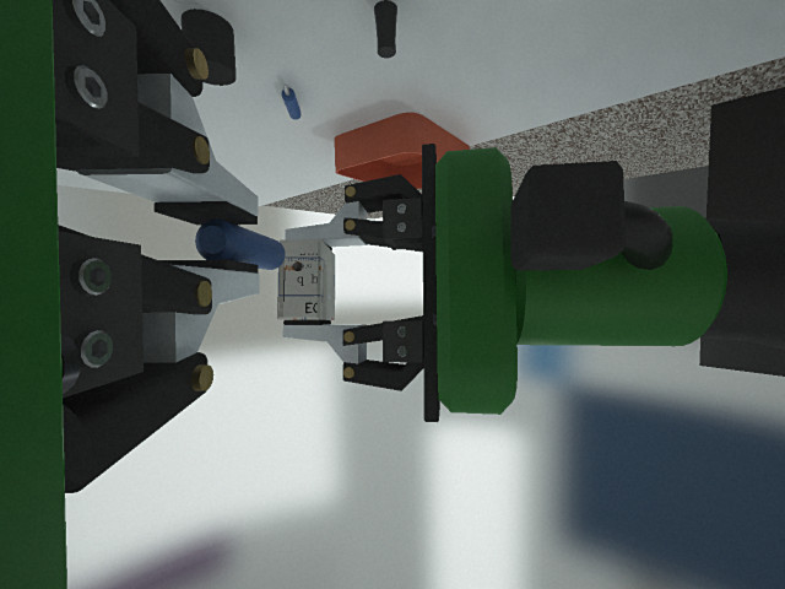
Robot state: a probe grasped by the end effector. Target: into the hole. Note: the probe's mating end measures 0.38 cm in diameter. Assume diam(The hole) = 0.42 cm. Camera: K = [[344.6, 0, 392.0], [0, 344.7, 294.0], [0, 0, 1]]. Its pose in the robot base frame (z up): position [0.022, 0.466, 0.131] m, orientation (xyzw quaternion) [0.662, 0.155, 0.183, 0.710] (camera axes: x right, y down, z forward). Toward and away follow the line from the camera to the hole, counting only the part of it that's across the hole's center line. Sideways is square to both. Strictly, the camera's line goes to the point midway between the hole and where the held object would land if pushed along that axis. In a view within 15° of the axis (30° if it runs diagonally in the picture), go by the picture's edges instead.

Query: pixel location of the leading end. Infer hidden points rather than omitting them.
(284, 258)
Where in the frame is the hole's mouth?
(297, 266)
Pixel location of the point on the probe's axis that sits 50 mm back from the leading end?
(215, 240)
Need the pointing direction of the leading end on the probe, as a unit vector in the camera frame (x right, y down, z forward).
[0.03, -0.02, 1.00]
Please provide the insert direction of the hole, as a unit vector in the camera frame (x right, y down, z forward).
[0.01, 0.08, 1.00]
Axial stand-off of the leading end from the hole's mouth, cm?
1.07 cm
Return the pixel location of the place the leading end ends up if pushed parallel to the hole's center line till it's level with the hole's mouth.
(293, 262)
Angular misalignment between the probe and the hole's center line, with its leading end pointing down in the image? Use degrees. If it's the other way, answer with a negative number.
-5
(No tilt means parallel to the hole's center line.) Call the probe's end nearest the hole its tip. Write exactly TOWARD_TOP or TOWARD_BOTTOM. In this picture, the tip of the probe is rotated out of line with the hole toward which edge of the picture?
TOWARD_TOP
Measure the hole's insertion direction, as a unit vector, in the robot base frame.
[0.47, -0.87, 0.16]
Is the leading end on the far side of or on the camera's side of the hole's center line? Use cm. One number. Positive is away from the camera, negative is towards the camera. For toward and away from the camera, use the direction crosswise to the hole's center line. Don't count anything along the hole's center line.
0.22
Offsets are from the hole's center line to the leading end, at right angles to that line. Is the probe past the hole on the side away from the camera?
Yes
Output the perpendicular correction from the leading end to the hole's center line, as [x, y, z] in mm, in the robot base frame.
[1.4, 1.0, 1.4]
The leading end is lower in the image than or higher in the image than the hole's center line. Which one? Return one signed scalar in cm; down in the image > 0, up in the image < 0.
-0.04
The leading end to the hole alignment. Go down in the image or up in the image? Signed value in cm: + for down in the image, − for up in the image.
0.04
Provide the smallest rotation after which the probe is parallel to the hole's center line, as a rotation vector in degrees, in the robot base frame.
[-5, -3, -1]
